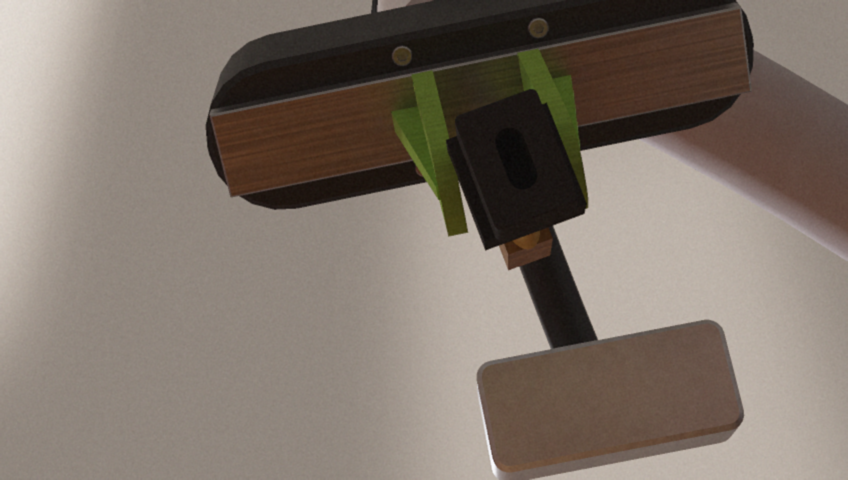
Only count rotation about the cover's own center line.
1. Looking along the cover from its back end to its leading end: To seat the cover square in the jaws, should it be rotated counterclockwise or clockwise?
Counterclockwise
